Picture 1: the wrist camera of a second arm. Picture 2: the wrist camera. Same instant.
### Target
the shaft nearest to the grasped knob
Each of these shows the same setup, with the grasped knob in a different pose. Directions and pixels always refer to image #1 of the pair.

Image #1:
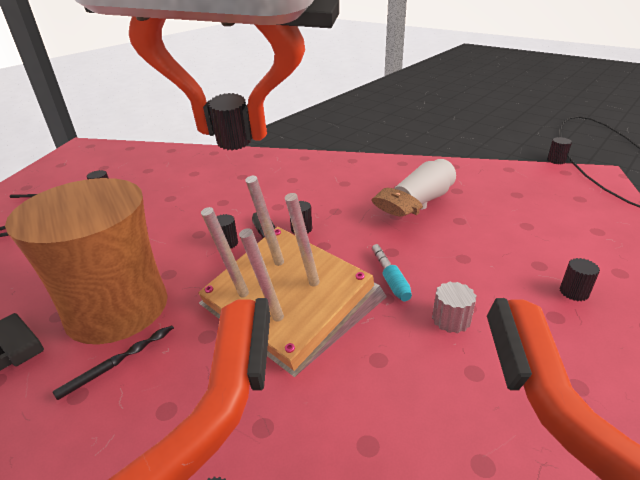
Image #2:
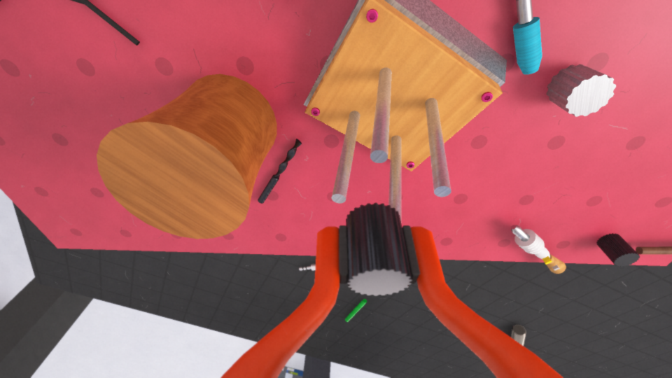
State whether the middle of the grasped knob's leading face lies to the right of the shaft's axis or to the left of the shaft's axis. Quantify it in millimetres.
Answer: 2.0 mm left
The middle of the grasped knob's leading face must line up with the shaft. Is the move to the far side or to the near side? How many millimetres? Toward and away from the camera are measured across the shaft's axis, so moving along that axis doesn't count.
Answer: 3.0 mm to the far side
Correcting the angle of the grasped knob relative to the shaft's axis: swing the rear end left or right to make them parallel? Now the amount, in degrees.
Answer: 8° left
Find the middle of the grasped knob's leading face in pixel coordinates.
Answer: (234, 140)
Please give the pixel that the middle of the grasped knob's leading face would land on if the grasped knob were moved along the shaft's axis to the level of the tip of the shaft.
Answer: (248, 183)
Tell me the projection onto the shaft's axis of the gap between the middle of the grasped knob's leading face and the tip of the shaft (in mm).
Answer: 26.9

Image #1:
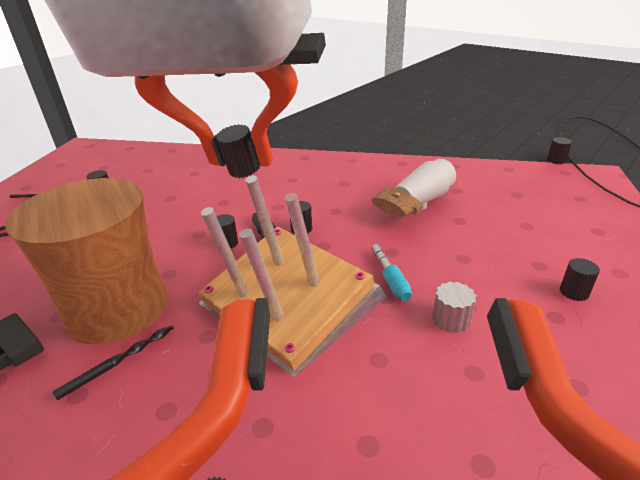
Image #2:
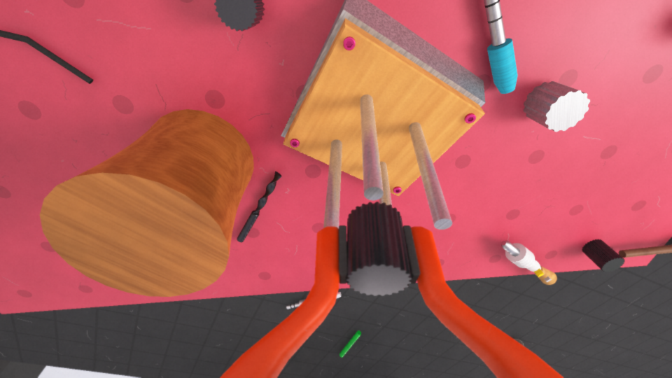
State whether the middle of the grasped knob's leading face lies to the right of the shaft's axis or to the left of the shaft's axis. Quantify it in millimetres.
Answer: 1.5 mm left
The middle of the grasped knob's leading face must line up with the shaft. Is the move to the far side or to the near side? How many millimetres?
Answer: 2.4 mm to the far side
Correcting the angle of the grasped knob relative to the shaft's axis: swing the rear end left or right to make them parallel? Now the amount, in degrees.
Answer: 0°
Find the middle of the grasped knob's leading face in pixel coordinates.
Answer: (244, 168)
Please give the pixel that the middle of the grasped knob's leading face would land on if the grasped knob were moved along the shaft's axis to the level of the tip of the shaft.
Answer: (249, 182)
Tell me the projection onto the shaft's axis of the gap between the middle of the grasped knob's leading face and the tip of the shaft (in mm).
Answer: 9.2
